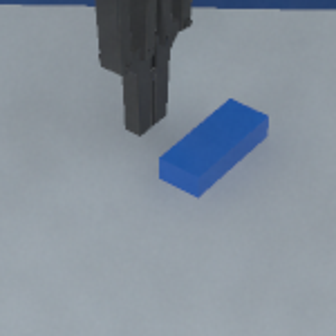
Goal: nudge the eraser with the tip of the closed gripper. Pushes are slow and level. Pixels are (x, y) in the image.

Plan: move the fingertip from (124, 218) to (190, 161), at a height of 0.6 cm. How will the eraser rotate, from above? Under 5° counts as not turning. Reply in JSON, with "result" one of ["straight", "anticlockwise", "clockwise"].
{"result": "straight"}
